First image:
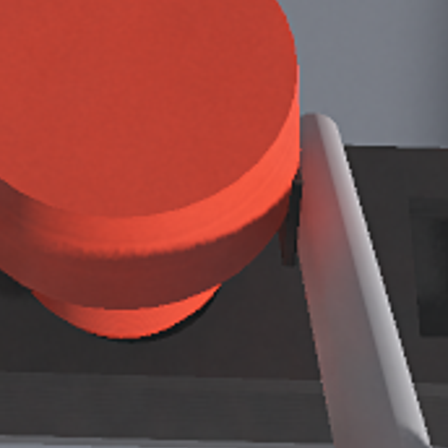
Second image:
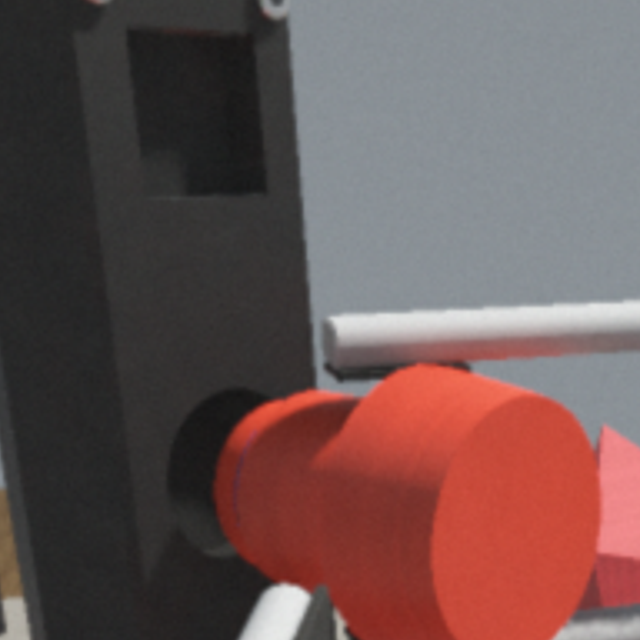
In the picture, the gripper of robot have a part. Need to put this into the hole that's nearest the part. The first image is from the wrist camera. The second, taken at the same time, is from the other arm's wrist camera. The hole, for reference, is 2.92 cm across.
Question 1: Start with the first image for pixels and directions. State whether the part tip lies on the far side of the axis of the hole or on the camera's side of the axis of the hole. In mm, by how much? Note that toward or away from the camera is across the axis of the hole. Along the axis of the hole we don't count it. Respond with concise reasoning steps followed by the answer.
The first image: tip at (124, 252), hole at (134, 256)
The second image: tip at (279, 485), hole at (237, 474)
Let g be the gap along the axis, d the offset away from the first image's camera, and s the offset to the right in the first image
s ≈ -1.6 mm
In the first image it looks 0.6 mm out along the axis: 0.41 g + 0.91 d + 0.01 s = 0.6
In the second image it looks 7.1 mm out along the axis: 0.65 g - 0.71 d - 0.27 s = 7.1
Solving: g = 7.4 mm, d = -2.6 mm
Answer: Camera's side, 2.6 mm
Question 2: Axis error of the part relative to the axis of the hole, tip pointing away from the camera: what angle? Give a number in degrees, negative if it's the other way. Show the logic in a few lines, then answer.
If it were straight, the part would be seen about 25° from end-on
It's seen about 25° from end-on
Its tail end leans 25 - 25 = 0°
Answer: 0
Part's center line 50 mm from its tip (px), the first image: (121, 73)
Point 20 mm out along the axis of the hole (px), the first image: (134, 199)
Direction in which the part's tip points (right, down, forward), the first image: [-0.02, 0.47, 0.88]
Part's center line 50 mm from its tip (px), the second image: (507, 528)
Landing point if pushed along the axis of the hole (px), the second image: (250, 480)
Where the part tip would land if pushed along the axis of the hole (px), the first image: (124, 271)
